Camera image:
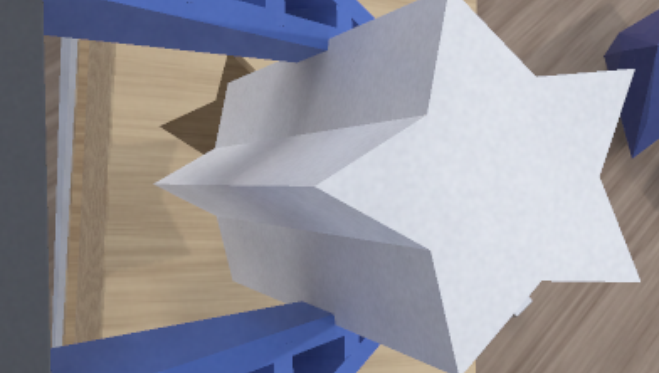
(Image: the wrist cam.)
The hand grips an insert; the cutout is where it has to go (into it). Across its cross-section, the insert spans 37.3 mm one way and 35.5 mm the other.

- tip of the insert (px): [262, 180]
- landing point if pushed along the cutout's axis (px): [227, 188]

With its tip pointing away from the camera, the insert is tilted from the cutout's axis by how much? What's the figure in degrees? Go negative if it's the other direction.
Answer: 6

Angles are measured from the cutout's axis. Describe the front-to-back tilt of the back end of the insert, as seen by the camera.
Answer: Leaning toward the camera
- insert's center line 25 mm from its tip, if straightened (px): [312, 170]

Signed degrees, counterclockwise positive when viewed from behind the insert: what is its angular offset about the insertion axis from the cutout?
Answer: +4

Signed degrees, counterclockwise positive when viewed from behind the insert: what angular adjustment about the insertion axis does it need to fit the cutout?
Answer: -4
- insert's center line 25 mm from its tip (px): [300, 180]

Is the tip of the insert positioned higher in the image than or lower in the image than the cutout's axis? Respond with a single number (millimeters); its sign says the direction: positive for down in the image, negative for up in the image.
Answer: 9.6

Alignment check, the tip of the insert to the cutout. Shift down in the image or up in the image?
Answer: up

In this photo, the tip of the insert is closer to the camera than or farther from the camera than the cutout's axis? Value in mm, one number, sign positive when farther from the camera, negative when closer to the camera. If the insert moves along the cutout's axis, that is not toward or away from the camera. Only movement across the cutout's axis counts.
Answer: -9.5

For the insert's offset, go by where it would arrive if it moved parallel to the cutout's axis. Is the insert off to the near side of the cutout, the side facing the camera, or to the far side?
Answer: near
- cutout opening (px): [256, 133]

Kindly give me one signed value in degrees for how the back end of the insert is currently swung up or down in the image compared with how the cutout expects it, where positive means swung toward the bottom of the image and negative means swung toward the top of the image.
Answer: +2°

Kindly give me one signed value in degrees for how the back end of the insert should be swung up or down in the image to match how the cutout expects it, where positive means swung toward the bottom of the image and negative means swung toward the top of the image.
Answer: -2°
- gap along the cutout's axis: 22.4 mm
